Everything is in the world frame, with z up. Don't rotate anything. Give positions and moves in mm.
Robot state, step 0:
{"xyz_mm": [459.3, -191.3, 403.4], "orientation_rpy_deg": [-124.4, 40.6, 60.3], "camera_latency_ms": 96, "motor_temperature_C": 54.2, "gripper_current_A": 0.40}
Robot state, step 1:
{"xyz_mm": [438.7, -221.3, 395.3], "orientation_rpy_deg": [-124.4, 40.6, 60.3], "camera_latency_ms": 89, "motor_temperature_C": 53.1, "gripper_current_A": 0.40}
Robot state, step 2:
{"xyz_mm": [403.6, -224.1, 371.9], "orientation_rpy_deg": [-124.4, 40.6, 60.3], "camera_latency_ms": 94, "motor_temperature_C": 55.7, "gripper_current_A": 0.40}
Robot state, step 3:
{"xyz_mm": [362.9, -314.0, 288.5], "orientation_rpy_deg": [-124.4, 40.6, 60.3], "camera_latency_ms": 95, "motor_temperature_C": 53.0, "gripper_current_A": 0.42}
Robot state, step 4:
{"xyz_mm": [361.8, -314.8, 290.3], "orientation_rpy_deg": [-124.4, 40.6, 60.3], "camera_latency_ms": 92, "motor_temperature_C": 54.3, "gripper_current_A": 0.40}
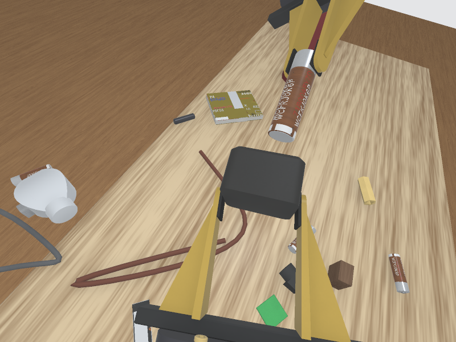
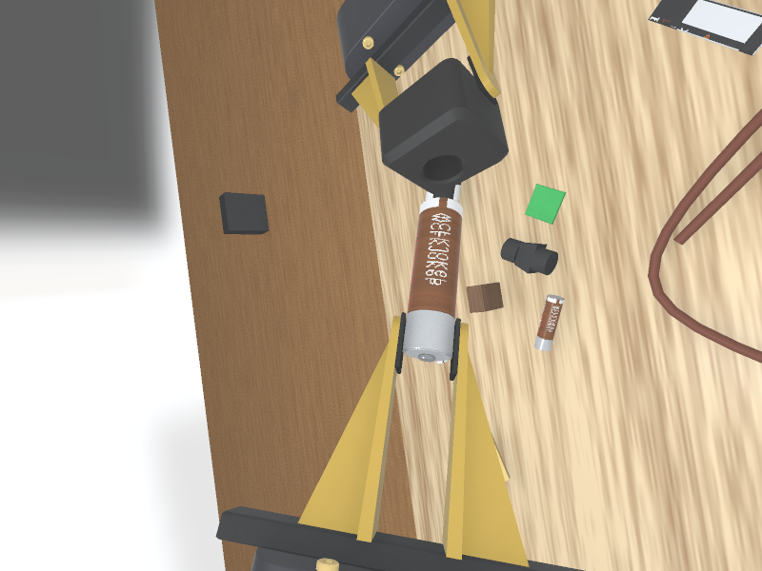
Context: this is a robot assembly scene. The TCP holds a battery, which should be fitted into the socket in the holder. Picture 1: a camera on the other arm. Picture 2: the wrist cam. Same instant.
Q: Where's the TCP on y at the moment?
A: -314.8 mm
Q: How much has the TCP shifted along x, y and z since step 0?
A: [-97.5, -123.5, -113.1]
